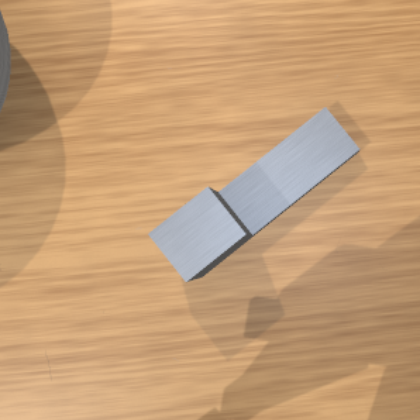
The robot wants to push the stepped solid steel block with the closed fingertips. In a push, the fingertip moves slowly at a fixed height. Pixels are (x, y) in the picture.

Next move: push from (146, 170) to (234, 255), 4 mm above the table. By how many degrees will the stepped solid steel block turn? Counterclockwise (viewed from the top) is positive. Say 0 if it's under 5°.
42
